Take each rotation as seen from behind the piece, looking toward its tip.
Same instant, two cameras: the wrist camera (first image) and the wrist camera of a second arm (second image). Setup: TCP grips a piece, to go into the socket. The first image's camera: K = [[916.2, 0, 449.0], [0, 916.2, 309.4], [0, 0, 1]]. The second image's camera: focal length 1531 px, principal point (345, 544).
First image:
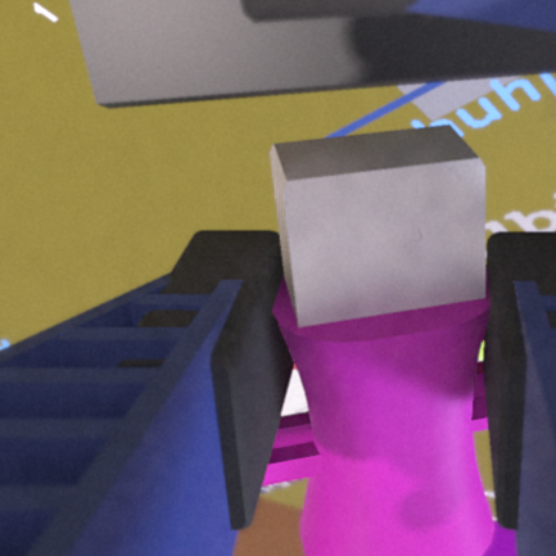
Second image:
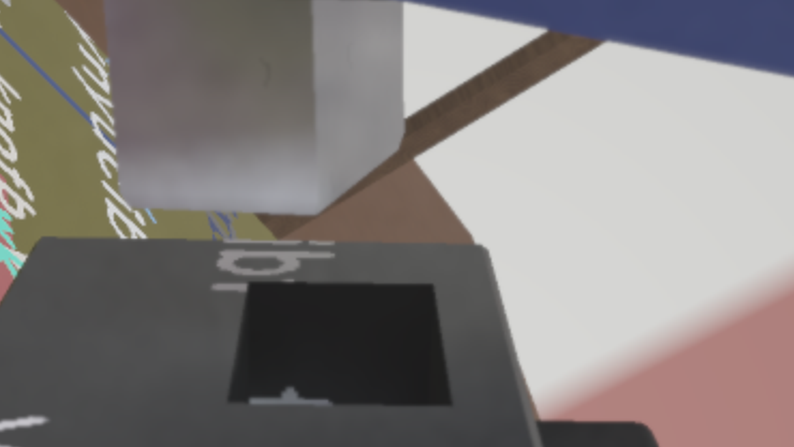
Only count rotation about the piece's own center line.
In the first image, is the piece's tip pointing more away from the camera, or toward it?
toward
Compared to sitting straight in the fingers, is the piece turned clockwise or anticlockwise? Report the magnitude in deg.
clockwise, 15°
